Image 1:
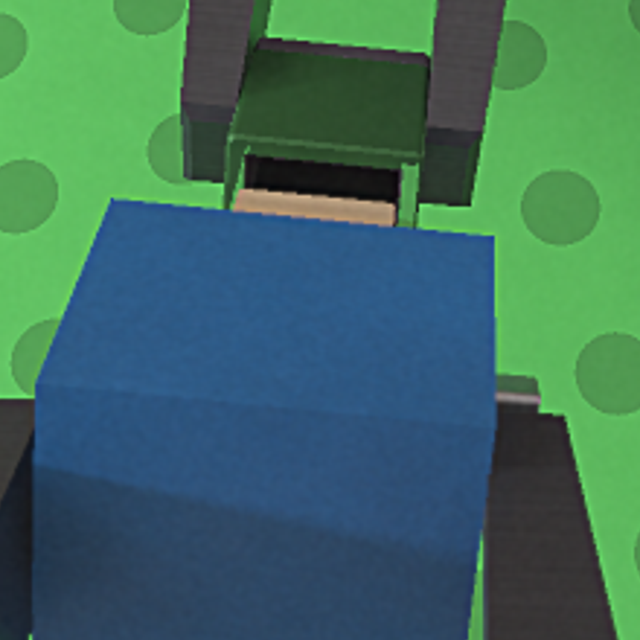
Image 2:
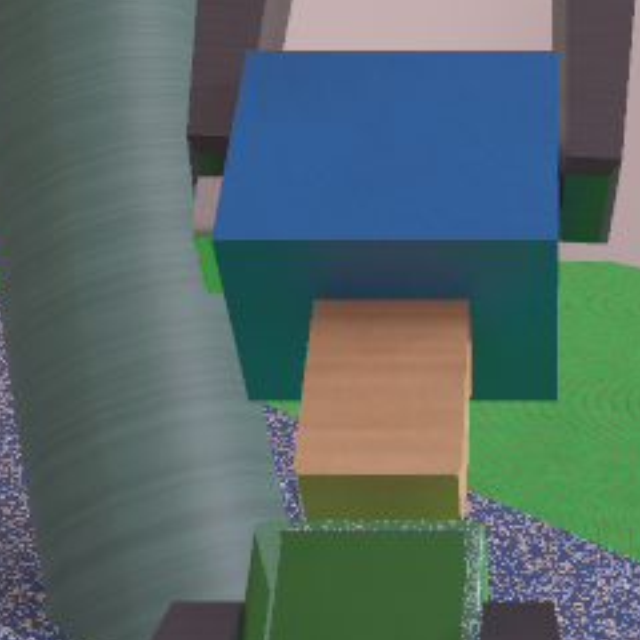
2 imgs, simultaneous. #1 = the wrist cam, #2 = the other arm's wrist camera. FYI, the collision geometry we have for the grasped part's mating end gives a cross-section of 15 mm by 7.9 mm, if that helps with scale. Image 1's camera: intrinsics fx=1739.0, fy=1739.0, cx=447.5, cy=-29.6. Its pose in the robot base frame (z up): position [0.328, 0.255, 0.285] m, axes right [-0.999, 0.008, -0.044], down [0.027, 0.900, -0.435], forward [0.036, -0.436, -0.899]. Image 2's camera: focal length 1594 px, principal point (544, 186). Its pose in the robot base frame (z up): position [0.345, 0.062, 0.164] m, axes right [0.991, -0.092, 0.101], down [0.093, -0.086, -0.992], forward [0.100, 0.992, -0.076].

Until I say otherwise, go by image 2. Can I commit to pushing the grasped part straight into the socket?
Yes. It's lined up and straight, so guide it straight in.
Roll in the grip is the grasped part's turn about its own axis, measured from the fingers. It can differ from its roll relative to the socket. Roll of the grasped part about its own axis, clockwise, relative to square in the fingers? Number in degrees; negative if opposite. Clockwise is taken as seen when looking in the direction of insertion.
+5
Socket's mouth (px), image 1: (320, 200)
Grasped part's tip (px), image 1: (314, 230)
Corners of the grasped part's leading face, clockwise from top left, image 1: (243, 188), (391, 203), (384, 270), (239, 256)
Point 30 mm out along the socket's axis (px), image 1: (288, 376)
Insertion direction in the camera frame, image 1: [0.02, -0.37, 0.93]
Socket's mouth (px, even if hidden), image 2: (375, 557)
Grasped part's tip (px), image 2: (380, 497)
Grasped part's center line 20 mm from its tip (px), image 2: (394, 322)
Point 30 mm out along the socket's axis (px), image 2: (396, 291)
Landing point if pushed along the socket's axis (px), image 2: (375, 556)
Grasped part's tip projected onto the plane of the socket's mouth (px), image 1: (320, 199)
